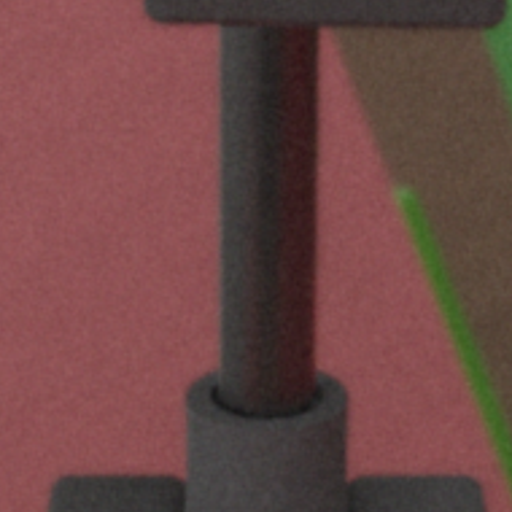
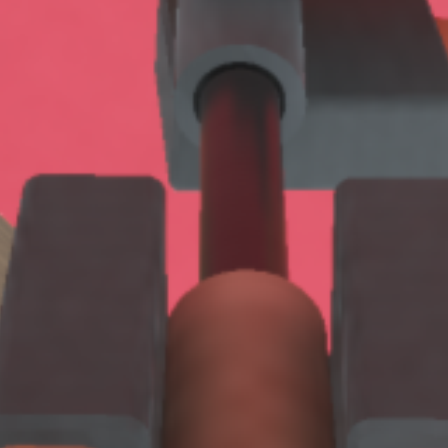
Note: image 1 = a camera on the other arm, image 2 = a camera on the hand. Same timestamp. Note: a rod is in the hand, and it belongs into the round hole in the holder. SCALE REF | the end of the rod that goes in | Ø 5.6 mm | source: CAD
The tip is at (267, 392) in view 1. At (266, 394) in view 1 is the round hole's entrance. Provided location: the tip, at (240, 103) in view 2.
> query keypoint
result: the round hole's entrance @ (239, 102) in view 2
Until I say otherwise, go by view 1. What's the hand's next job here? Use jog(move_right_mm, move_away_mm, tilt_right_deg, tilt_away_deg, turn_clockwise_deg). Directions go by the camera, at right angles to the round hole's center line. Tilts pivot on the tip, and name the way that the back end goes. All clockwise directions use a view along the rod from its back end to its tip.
jog(0.0, 0.0, 0, 1, 0)
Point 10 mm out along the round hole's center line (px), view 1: (266, 230)
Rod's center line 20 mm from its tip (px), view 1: (269, 57)
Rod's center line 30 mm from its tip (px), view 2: (246, 387)
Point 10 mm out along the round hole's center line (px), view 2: (239, 185)
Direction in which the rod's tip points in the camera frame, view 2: [-0.01, -0.35, 0.94]
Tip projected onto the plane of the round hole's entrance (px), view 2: (240, 102)
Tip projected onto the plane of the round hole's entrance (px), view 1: (267, 395)
